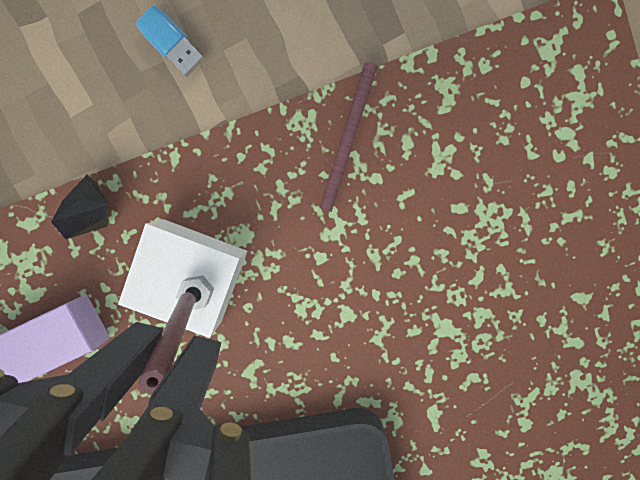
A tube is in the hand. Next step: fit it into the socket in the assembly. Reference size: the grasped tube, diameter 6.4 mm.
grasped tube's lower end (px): x=187, y=300
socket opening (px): x=193, y=294
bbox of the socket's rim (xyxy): [184, 286, 201, 303]
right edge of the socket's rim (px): x=201, y=294
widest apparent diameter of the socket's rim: 17 px
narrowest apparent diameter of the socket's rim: 16 px
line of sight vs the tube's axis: 18.1°
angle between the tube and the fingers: 10.7°
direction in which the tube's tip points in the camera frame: [-0.17, -0.16, 0.97]
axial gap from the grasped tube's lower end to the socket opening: 9 mm
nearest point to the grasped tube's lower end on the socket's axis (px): x=187, y=300
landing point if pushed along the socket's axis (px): x=193, y=294

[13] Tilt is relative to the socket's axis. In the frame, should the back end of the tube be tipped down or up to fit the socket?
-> up

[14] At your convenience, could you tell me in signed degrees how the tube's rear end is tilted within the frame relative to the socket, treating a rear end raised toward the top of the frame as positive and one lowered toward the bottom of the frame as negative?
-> -2.7°

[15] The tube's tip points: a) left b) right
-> a

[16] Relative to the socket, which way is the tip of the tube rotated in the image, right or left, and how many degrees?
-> Left, 9.3 degrees
